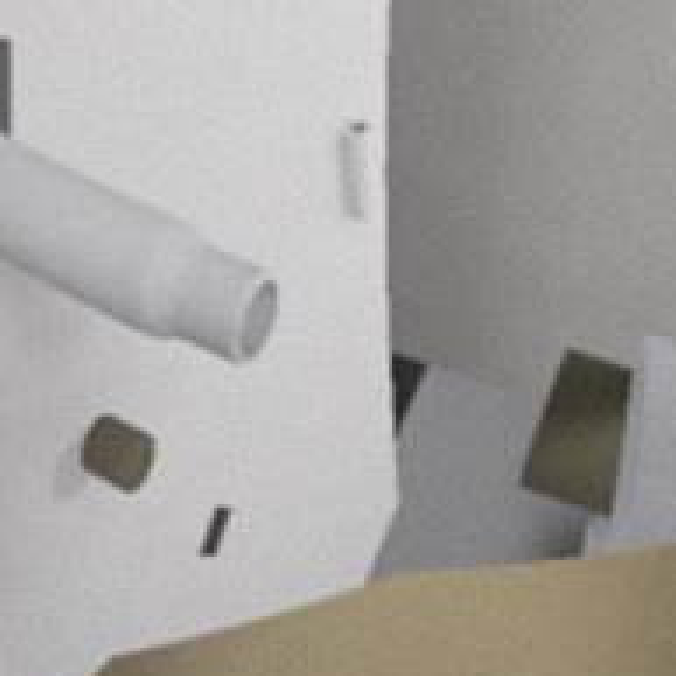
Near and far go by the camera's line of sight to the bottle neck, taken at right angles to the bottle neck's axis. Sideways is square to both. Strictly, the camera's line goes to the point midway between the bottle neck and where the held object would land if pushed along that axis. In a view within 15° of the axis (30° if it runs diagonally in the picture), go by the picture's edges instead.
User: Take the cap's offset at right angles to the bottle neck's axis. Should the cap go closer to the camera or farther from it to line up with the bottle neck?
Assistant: Farther
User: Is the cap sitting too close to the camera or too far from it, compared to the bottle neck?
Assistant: Too close
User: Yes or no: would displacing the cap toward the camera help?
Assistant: No
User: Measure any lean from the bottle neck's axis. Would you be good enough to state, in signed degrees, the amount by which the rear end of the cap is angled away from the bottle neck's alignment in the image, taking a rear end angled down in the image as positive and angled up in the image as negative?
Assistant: +3°
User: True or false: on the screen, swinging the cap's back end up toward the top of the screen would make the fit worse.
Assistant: False
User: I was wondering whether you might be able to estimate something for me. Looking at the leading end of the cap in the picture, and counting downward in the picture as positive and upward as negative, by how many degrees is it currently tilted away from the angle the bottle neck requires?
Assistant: -3°
